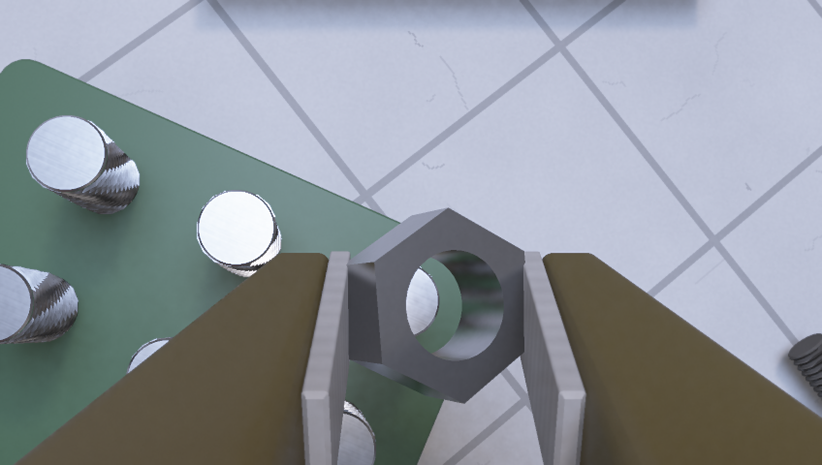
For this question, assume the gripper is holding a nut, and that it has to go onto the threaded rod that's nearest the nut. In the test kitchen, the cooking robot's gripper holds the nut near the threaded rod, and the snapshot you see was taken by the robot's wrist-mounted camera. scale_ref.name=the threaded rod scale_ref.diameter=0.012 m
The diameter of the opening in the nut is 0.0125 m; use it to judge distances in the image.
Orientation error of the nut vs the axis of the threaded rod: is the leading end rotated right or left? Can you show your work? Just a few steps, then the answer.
Leading end at (417, 305)
10 mm back along its center line: (455, 305)
If it were straight, that would be at (428, 303)
The difference has a component of 28.1 px right
At about 8.79 px/mm, that's 28.1 / 8.79 = 3.2 mm
Its rear end leans asin(3.2 / 10) = 19° that way, so its leading end points left
=> Left
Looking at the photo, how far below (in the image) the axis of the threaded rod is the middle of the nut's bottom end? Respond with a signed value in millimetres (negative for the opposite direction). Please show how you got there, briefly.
Leading end at (417, 305), threaded rod at (402, 300)
Gap along the axis ≈ 24.5 mm
Pushed straight on, it lands at (397, 309)
Its miss has a component of 8.6 px toward the bottom of the picture
Scale that way ≈ 6.66 px/mm
Offset = 8.6 / 6.66 = 1.3 mm
=> 1.3
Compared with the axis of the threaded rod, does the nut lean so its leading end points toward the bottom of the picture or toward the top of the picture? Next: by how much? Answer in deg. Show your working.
Leading end at (417, 305)
10 mm back along its center line: (455, 305)
If it were straight, that would be at (428, 303)
The difference has a component of 1.7 px toward the bottom of the picture
At about 8.9 px/mm, that's 1.7 / 8.9 = 0.2 mm
Its rear end leans asin(0.2 / 10) = 1° that way, so its leading end points toward the top of the picture
=> 1° up
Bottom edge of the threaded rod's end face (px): (402, 338)
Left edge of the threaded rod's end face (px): (363, 300)
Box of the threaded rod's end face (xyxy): [364, 262, 439, 338]
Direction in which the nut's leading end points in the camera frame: [-0.42, 0.08, 0.90]
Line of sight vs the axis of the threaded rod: 6°
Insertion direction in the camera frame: [-0.11, 0.10, 0.99]
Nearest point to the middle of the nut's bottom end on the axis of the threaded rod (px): (422, 294)
